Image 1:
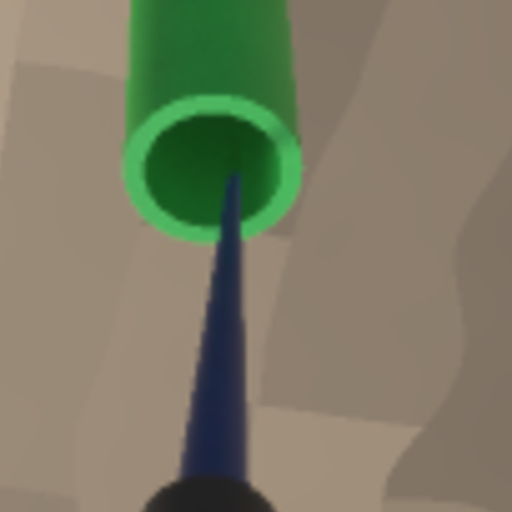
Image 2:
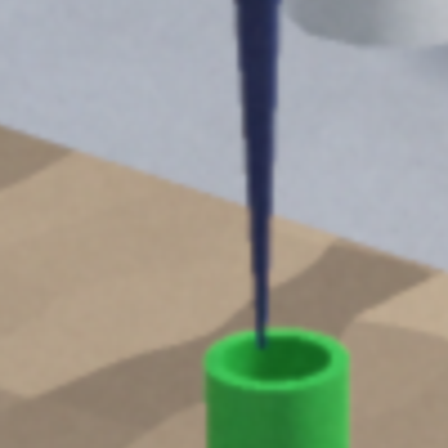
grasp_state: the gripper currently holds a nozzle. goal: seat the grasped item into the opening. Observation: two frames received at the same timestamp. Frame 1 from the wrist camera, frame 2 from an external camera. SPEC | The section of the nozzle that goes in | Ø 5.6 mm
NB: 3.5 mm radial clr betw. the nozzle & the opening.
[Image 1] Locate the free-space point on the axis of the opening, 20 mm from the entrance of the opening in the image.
(215, 306)
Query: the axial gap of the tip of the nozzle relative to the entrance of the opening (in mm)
1.1
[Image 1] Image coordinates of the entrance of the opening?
(212, 171)
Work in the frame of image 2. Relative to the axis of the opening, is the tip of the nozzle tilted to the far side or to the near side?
far side
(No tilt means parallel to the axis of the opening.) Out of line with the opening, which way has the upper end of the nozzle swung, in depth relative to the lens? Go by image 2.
Toward the lens
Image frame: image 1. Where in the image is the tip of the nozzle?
(234, 178)
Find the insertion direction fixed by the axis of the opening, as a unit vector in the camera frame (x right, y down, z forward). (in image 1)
[0.00, -0.52, 0.85]
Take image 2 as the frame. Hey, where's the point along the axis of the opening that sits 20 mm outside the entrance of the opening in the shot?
(273, 194)
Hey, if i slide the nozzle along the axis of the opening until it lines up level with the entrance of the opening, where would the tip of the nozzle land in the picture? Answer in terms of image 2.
(261, 355)
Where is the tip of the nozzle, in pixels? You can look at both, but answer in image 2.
(261, 346)
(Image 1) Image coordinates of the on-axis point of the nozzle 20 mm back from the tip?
(225, 298)
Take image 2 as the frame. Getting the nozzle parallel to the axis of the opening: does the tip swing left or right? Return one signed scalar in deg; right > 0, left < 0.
0
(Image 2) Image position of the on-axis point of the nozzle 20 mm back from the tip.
(259, 190)
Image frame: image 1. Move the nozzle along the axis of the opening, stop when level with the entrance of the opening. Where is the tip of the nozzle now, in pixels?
(233, 171)
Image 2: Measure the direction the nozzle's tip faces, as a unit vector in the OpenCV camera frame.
[0.07, 0.85, 0.52]
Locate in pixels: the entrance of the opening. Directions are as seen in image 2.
(276, 358)
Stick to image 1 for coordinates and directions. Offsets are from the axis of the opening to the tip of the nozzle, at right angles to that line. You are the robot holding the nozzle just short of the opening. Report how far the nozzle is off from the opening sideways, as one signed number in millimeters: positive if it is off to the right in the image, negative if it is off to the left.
+1.9 mm
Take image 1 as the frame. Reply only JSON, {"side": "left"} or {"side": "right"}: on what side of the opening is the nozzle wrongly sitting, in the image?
{"side": "right"}
